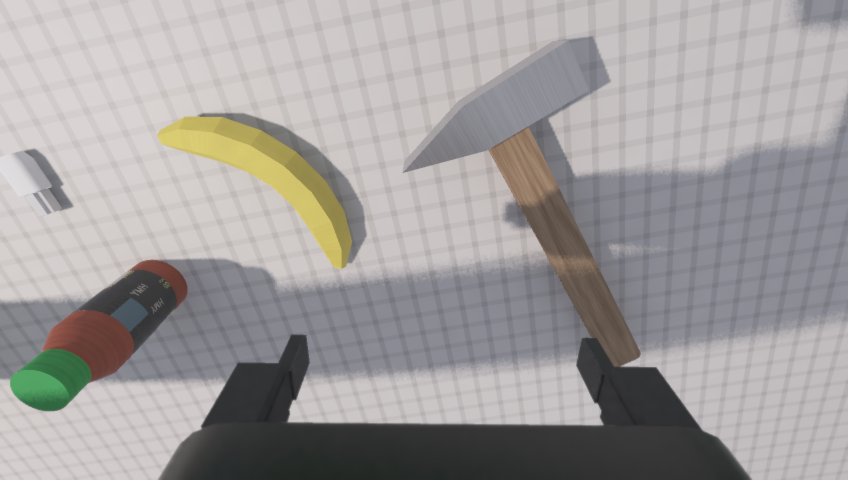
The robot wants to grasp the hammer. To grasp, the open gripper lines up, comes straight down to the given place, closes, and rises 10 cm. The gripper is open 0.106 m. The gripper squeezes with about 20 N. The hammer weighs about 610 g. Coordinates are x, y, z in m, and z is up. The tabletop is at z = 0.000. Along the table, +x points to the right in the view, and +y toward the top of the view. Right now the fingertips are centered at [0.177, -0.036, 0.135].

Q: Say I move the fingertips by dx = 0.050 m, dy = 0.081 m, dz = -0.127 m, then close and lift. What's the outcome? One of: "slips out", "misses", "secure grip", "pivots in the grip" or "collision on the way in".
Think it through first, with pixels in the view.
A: Open fingertips: [431, 96] and [611, 99]
Their height above the table: 0.008 m
Way in: clear.
The fingers overlap it by 0.020 m from their tips.
Width at the pads: 0.069 m
Once gripped, the pads press on it about 10° from head-on.
Weight: about 610 g
Center of mass: [507, 126], 0.017 m horizontally from the middle of where it's gripped
That's more twist than the pads can resist.
Answer: pivots in the grip

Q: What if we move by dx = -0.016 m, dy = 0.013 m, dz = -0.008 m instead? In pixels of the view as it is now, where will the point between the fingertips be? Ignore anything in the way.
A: [402, 310]

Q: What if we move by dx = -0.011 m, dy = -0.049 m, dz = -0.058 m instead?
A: [418, 351]

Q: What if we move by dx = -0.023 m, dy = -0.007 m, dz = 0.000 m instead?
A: [385, 363]

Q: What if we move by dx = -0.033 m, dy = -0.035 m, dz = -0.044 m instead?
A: [375, 347]
